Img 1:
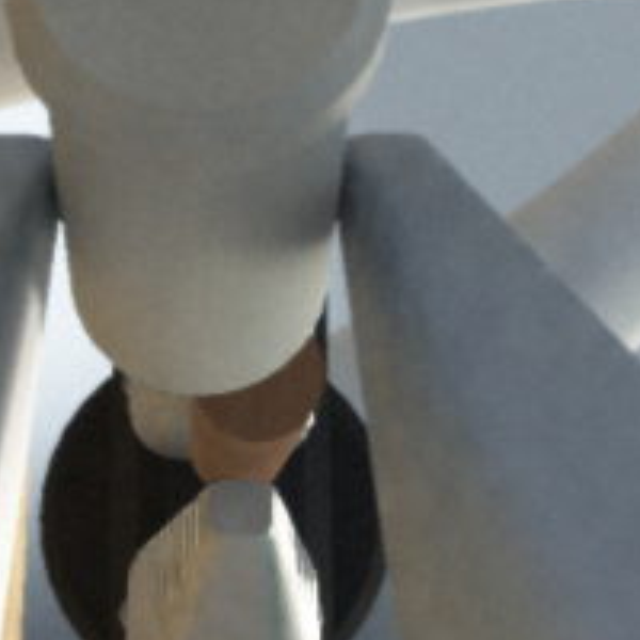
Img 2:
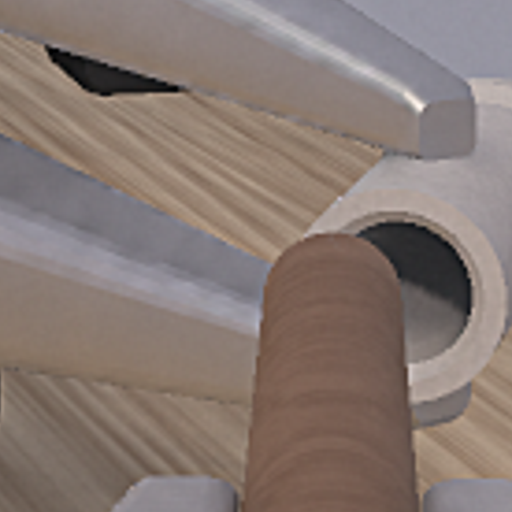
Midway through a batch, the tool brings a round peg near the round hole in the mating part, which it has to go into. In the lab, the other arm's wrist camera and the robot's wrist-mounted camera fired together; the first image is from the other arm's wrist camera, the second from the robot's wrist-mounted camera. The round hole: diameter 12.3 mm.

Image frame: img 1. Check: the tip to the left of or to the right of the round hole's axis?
right

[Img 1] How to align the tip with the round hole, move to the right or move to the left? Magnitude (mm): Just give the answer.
left, 4.7 mm

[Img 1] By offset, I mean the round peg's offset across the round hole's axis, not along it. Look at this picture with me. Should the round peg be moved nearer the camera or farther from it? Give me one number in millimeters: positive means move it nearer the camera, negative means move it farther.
-0.9 mm

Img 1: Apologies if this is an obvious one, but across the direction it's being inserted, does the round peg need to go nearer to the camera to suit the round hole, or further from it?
further

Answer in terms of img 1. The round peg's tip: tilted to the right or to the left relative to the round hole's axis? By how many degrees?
right, 1°

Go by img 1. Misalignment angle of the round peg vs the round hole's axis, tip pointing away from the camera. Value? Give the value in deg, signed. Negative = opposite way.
-14

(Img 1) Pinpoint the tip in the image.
x=258, y=373

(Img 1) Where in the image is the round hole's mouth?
x=198, y=270

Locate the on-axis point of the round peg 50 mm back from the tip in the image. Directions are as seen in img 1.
x=242, y=429

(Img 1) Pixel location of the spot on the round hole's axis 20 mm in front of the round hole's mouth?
x=198, y=371

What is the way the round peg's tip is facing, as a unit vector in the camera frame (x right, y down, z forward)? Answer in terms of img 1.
[0.01, -0.31, -0.95]

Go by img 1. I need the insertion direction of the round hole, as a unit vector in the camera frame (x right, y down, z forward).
[0.00, -0.53, -0.85]

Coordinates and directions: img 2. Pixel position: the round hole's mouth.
x=397, y=296

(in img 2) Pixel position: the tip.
x=332, y=298

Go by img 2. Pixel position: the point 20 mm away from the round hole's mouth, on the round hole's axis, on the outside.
x=337, y=368

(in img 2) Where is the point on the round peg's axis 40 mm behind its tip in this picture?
x=330, y=488

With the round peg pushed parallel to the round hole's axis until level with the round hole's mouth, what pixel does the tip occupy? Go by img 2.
x=385, y=241

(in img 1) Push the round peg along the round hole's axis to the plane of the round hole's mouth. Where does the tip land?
x=263, y=284

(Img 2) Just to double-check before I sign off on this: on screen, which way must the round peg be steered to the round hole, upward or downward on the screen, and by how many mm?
Downward, 4.7 mm

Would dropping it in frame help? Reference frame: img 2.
Yes

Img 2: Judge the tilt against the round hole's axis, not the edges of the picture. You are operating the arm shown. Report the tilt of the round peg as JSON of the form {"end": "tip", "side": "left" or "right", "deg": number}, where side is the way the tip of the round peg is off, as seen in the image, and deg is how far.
{"end": "tip", "side": "left", "deg": 14}

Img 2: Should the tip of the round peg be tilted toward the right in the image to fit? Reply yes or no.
yes
